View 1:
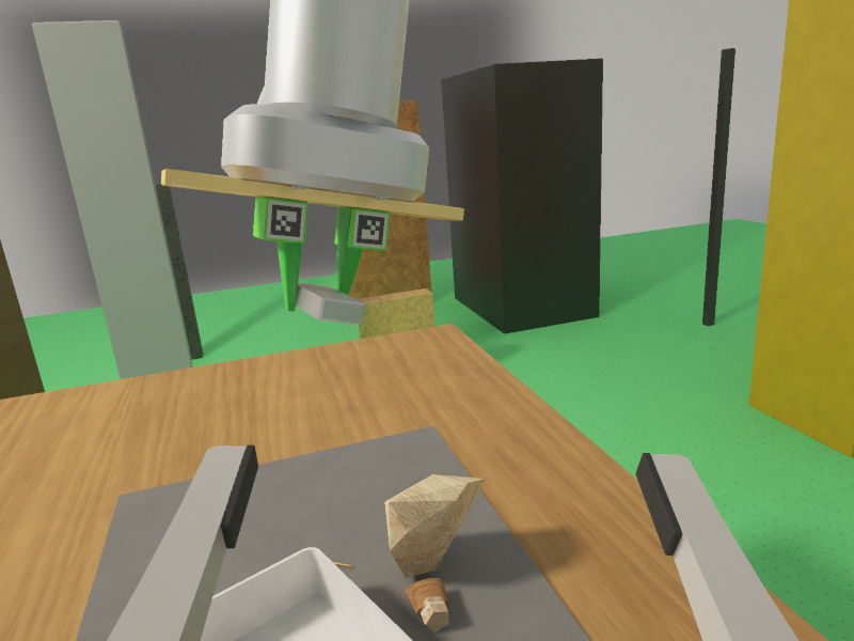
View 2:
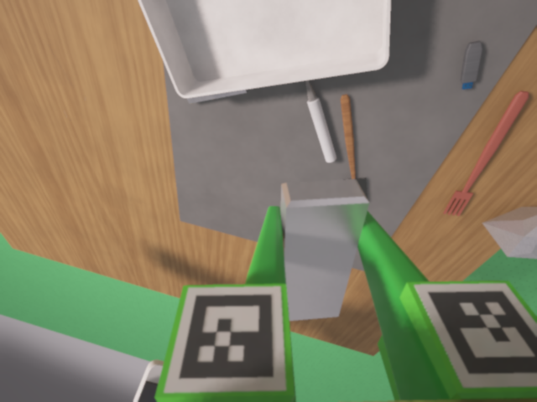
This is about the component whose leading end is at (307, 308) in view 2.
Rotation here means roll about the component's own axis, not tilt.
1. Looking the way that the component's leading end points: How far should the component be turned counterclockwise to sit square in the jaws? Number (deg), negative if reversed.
-4

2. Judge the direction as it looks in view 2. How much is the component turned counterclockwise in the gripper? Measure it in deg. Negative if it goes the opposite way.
4

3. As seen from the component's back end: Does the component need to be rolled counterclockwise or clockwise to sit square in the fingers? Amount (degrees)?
Clockwise, 4 deg
